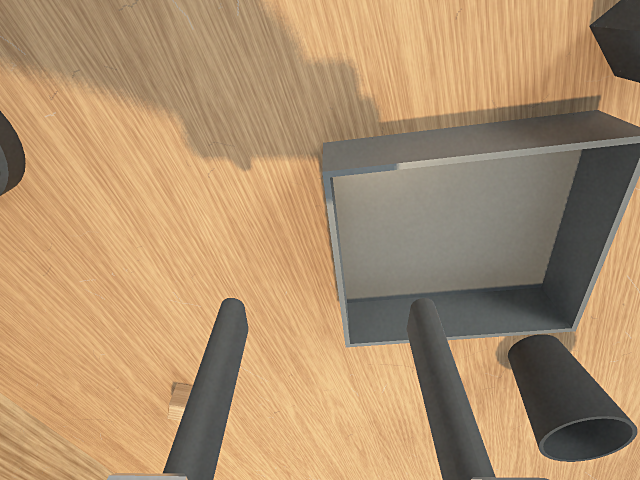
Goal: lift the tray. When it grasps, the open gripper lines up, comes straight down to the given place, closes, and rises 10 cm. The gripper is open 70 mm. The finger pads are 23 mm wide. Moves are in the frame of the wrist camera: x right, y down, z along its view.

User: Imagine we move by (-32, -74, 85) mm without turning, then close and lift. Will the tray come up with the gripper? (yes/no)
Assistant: no

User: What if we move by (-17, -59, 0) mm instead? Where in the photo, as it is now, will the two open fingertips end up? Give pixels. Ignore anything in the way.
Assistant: (207, 181) and (368, 180)

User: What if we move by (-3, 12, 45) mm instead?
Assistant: (257, 320) and (382, 321)

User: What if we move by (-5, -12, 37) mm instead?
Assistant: (251, 279) and (381, 279)

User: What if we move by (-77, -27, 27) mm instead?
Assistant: (107, 253) and (244, 253)

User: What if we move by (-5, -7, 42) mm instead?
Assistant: (254, 287) and (381, 287)

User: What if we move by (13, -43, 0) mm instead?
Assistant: (276, 217) and (438, 217)

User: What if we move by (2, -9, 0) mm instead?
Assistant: (252, 297) and (414, 297)

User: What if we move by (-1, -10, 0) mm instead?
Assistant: (245, 293) and (406, 293)
